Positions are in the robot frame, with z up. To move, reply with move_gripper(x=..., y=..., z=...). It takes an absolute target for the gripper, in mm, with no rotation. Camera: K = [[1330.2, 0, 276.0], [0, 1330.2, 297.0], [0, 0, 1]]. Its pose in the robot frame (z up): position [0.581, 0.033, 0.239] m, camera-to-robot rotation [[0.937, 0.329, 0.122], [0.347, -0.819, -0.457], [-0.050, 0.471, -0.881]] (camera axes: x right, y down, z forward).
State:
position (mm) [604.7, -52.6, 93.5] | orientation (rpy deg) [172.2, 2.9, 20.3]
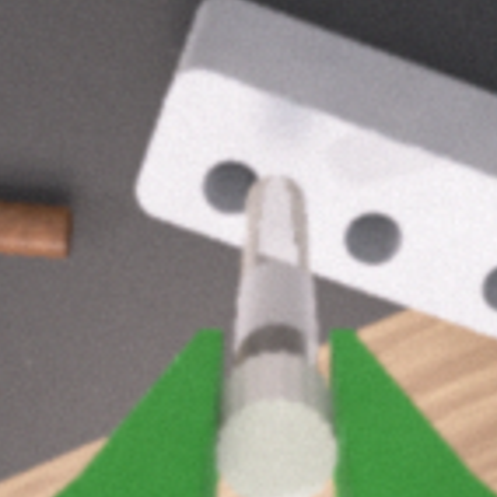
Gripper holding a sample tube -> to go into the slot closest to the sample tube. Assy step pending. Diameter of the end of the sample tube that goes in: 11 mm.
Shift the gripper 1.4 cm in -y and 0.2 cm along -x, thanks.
move_gripper(x=602.7, y=-66.6, z=93.5)
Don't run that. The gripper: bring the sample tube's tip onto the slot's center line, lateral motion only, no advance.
move_gripper(x=596.9, y=-57.8, z=93.5)
